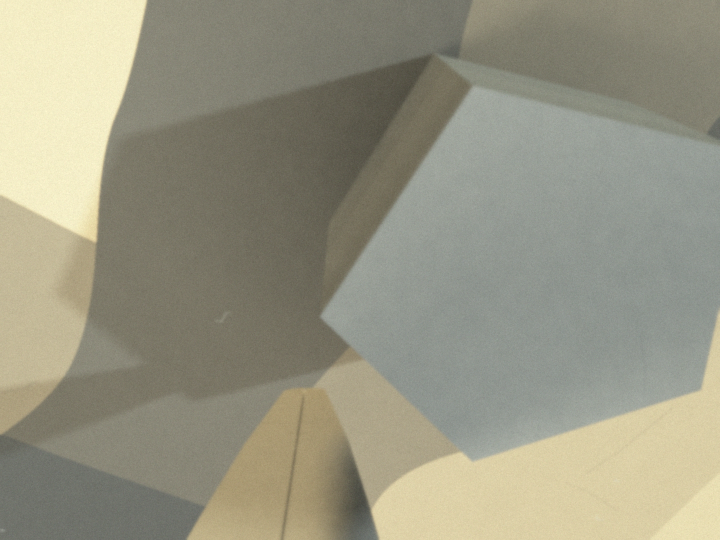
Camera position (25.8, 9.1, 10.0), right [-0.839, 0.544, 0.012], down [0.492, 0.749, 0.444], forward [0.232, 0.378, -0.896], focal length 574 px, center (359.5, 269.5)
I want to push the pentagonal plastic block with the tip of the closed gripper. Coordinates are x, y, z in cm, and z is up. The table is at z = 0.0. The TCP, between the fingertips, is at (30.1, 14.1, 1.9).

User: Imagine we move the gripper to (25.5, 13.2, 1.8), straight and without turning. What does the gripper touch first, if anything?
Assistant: The pentagonal plastic block

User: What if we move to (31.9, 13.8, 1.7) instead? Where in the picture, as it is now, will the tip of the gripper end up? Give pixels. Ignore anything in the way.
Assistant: (217, 426)

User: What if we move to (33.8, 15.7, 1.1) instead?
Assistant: (210, 502)

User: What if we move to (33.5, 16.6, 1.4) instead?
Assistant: (245, 531)

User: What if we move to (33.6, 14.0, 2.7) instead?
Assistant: (137, 509)

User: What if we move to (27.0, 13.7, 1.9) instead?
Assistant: (449, 298)

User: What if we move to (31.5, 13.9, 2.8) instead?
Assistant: (229, 462)
